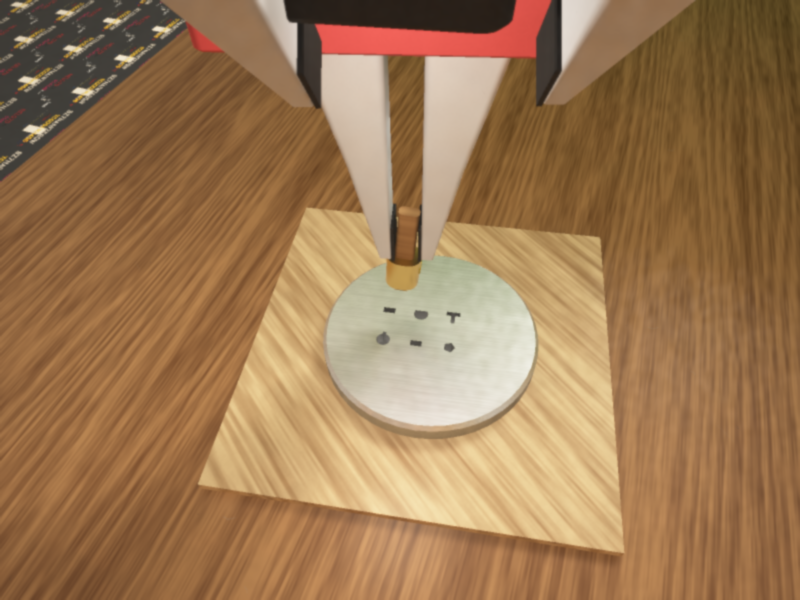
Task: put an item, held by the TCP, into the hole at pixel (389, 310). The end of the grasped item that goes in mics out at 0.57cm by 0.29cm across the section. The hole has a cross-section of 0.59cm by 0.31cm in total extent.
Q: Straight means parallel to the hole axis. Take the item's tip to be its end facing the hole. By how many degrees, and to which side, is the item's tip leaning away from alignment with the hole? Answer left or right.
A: 4.9 degrees, left
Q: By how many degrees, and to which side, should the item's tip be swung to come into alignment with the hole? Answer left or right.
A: 4.9 degrees, right
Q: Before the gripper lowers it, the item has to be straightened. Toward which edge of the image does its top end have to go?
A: Left
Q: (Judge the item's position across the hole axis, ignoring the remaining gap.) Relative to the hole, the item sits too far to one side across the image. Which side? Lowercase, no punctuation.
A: right
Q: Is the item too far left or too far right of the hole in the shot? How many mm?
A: Right, 5.8 mm
